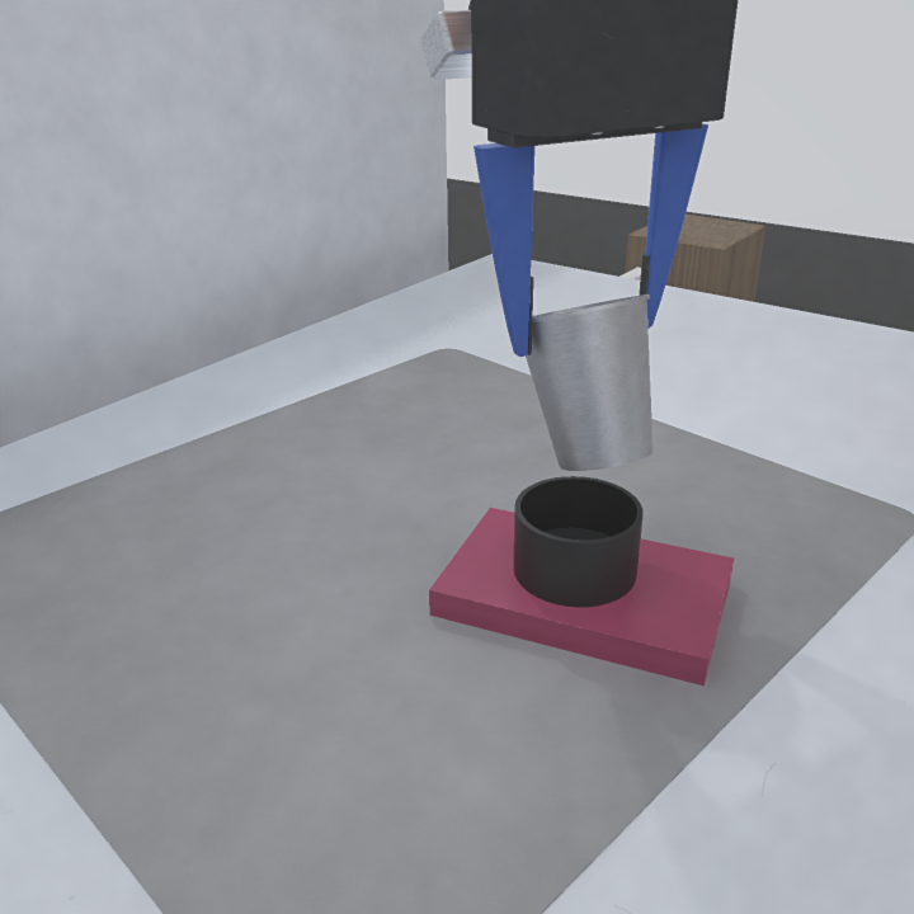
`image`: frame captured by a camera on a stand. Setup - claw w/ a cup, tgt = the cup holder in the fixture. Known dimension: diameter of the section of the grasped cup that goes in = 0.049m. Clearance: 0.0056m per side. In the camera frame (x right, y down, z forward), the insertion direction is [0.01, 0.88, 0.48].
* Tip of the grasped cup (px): (605, 458)
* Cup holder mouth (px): (578, 507)
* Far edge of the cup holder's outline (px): (581, 479)
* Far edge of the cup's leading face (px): (608, 449)
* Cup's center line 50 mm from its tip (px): (589, 364)
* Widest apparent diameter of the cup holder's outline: 117 px
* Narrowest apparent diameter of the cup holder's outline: 60 px
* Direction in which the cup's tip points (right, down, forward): [0.19, 0.97, 0.17]
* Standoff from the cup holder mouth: 20.1 mm
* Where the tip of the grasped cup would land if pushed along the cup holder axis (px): (603, 491)
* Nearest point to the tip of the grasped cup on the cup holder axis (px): (580, 473)
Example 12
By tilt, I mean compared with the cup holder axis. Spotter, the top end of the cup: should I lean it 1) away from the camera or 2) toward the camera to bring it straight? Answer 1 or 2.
2
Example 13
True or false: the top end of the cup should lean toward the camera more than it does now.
True
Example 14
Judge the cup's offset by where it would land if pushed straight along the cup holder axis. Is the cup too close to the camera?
No.
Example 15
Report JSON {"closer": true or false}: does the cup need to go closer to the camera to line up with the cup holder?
{"closer": true}
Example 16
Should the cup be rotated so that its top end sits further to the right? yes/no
yes
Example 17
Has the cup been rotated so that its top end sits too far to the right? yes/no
no
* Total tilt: 21.4 degrees
